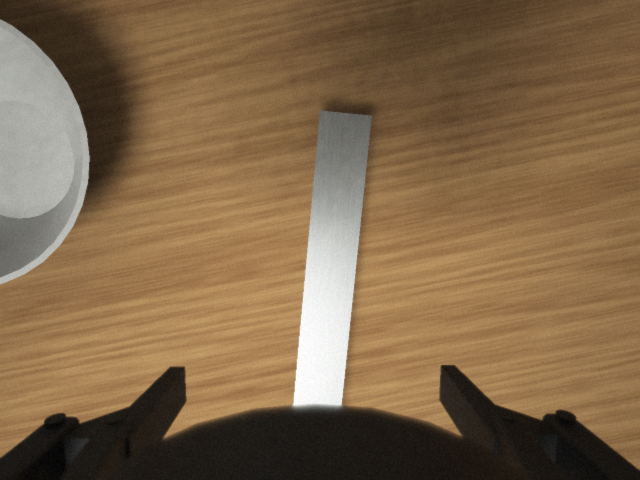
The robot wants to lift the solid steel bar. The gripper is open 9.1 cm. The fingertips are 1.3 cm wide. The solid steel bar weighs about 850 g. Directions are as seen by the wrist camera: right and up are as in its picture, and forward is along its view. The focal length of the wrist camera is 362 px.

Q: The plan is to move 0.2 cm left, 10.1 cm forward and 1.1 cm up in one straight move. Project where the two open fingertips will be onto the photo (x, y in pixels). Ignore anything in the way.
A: [242, 303] and [384, 303]

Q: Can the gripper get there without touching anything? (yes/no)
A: yes
